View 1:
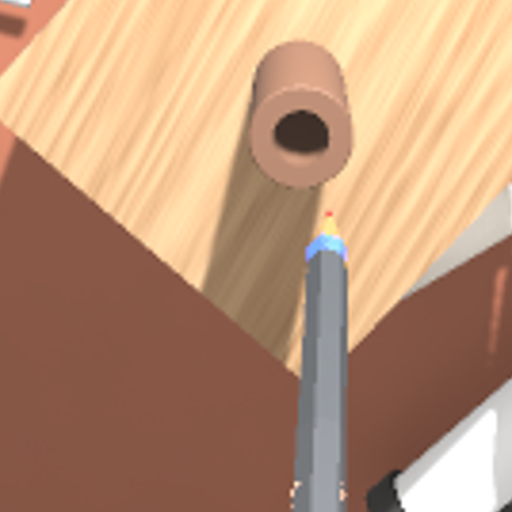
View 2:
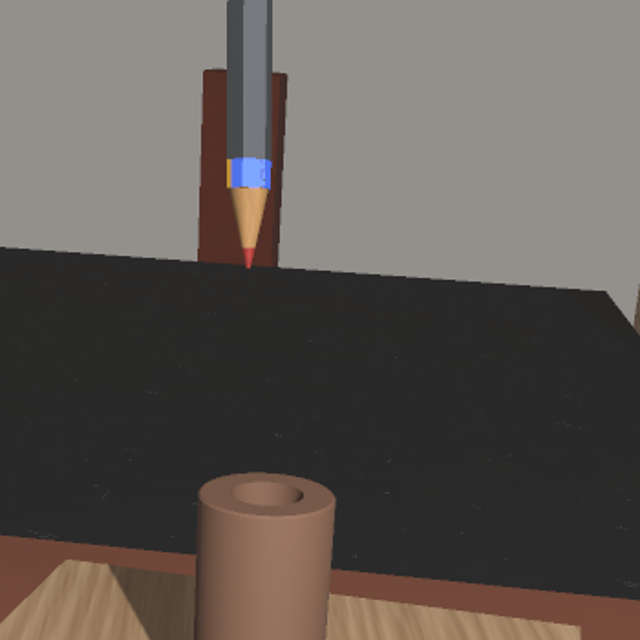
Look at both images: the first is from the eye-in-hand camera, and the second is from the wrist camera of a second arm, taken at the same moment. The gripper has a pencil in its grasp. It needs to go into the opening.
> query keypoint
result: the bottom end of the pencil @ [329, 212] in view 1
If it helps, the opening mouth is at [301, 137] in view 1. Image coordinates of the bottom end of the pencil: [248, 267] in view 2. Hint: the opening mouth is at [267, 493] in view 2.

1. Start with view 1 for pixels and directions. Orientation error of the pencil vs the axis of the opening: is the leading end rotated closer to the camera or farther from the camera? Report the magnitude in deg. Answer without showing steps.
10 degrees closer
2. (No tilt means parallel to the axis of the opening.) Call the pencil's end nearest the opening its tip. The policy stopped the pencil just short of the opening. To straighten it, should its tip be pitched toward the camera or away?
Its tip should be pitched away from the camera.
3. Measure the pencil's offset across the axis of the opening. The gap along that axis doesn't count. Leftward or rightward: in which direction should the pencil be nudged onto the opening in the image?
Leftward
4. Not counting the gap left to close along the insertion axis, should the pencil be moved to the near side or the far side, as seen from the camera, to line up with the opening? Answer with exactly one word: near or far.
near
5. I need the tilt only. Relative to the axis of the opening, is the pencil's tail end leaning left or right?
left
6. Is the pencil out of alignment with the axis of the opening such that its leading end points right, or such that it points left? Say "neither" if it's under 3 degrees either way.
right
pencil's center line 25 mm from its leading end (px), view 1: [326, 297]
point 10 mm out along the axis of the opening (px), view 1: [301, 153]
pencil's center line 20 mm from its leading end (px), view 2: [249, 134]
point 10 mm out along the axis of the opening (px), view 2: [270, 436]
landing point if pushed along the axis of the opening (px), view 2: [238, 493]
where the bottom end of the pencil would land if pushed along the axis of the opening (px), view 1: [322, 144]
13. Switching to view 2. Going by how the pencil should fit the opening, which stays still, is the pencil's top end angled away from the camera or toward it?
The top end is angled 11 degrees away from the camera.
